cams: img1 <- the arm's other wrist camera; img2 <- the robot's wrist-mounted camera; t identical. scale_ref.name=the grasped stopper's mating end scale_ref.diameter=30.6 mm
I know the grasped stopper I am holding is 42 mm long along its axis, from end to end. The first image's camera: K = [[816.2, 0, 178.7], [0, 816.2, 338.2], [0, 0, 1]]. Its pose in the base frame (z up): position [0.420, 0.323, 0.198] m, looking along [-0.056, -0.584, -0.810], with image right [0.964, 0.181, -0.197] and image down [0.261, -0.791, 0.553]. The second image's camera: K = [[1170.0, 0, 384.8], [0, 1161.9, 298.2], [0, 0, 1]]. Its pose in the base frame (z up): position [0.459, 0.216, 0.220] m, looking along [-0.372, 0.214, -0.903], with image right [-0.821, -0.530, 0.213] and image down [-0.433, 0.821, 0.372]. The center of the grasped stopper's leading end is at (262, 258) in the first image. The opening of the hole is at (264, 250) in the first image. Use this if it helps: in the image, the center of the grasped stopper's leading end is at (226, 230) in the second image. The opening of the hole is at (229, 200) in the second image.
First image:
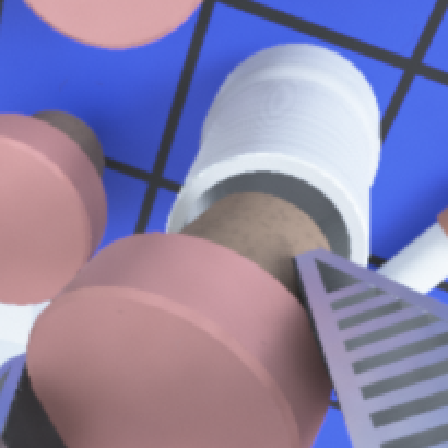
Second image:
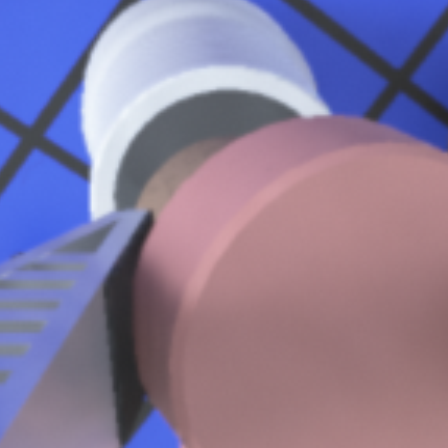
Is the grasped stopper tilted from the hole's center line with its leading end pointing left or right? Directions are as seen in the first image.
Right
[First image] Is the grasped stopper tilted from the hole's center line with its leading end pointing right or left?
Right
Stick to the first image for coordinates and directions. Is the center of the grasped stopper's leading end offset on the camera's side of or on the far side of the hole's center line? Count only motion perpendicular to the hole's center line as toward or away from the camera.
Camera's side
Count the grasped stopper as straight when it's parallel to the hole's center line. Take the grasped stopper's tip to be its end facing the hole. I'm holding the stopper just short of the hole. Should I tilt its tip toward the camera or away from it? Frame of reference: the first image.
Away from the camera.
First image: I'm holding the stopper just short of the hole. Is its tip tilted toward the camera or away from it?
Toward the camera.
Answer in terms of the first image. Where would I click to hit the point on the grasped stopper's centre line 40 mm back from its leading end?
(160, 406)
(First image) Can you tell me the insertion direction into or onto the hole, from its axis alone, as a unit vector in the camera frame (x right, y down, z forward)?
[0.20, -0.55, 0.81]
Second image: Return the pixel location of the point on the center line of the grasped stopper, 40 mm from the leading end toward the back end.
(361, 337)
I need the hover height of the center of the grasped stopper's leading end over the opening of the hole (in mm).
7.0 mm
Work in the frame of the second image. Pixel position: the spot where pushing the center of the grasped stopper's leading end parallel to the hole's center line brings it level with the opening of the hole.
(221, 214)
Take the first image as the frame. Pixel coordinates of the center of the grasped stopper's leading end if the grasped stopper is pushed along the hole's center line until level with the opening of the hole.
(266, 240)
